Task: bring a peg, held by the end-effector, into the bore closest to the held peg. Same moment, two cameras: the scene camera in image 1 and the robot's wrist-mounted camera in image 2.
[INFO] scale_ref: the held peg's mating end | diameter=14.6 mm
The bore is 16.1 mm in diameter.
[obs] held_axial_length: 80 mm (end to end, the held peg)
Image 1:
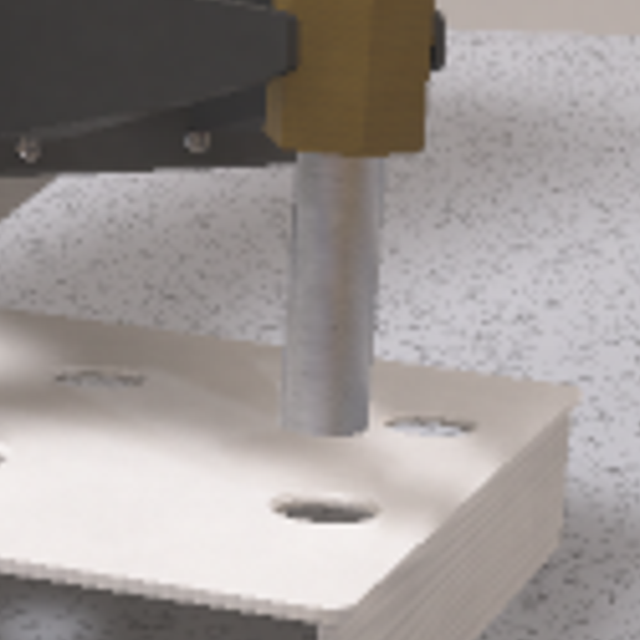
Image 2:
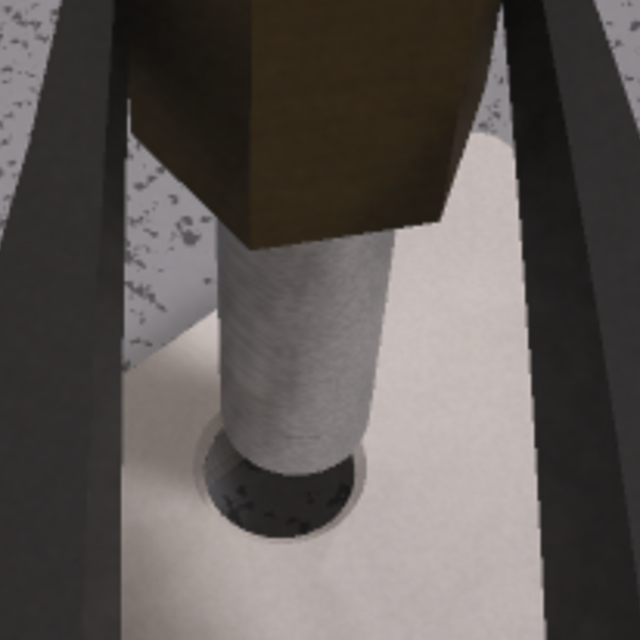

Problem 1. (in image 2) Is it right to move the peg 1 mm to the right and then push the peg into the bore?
No. That move goes the wrong way. Move the peg 1 mm to the left. Then push it straight in.
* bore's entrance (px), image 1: (324, 507)
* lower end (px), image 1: (322, 424)
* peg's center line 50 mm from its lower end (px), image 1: (344, 120)
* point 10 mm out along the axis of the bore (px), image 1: (329, 446)
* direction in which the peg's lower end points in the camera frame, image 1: [-0.08, 0.99, 0.09]
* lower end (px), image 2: (295, 408)
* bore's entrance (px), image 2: (279, 465)
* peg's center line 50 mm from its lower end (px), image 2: (313, 79)
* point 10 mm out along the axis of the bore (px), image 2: (281, 422)
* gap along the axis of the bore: 14 mm
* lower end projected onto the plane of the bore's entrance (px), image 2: (291, 468)
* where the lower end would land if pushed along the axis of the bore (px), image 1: (316, 507)
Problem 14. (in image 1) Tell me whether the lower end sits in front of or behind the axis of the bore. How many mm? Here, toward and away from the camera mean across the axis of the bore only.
0 mm
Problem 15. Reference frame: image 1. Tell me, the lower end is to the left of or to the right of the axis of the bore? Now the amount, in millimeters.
left, 1 mm
